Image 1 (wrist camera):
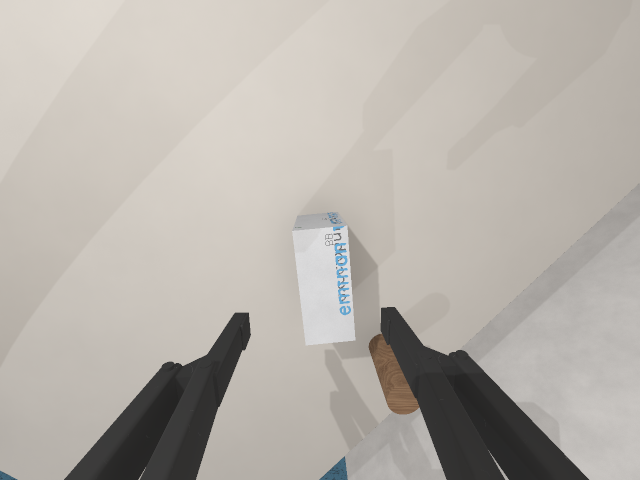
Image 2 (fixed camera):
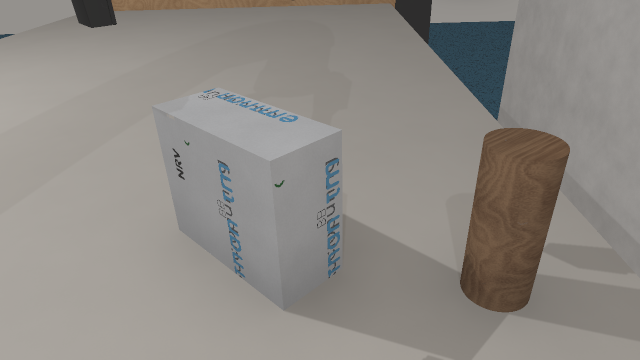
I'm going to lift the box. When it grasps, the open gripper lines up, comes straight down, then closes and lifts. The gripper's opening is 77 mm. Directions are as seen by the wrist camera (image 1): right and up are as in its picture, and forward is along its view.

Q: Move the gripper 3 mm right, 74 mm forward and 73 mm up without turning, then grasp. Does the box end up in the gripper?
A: No.
